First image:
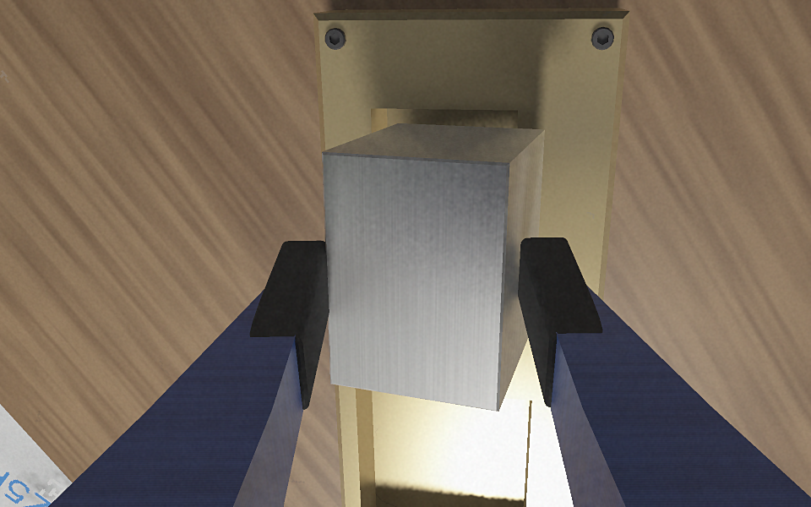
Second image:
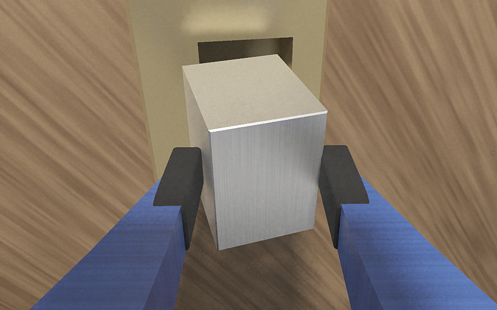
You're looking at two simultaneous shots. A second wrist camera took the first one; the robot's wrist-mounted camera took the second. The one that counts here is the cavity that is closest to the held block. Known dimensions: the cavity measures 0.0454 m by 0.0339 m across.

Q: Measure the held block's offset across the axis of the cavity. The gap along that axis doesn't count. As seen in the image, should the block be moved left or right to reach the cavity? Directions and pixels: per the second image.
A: Right
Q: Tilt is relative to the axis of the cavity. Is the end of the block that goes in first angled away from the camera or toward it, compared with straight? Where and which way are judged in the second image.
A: toward
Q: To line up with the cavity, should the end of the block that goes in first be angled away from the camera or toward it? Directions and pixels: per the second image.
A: away
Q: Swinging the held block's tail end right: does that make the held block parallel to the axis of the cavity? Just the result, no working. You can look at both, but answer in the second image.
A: no
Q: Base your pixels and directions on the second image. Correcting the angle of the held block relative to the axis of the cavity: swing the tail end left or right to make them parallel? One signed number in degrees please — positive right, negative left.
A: -9
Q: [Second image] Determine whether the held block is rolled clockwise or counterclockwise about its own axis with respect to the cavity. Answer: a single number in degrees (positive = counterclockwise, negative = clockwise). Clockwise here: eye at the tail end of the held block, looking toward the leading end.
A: 0
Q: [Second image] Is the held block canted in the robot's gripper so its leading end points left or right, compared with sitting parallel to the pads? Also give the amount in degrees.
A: 17° left
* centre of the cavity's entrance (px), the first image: (442, 204)
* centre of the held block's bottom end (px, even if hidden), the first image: (467, 224)
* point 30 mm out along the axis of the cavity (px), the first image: (426, 248)
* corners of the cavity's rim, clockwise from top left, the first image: (370, 108), (518, 110), (510, 294), (376, 287)
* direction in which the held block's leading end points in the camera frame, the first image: [0.31, -0.28, 0.91]
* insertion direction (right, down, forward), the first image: [0.15, -0.35, 0.93]
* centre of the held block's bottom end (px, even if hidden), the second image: (232, 116)
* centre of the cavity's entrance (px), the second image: (247, 98)
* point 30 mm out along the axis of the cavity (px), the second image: (258, 137)
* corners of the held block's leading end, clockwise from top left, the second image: (183, 66), (275, 54), (272, 157), (194, 172)
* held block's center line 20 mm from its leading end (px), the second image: (248, 148)
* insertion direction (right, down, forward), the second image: [-0.13, -0.53, 0.84]
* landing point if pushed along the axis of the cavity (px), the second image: (229, 99)
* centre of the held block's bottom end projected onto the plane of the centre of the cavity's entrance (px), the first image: (471, 205)
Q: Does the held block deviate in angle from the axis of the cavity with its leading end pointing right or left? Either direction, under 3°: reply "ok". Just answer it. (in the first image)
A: right
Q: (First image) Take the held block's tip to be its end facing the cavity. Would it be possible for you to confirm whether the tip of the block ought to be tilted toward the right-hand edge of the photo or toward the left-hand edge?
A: It ought to be tilted toward the left-hand edge.
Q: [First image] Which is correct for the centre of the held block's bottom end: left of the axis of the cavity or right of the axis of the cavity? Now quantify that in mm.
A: 6.7 mm right
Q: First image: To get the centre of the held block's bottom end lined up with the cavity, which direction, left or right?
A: left
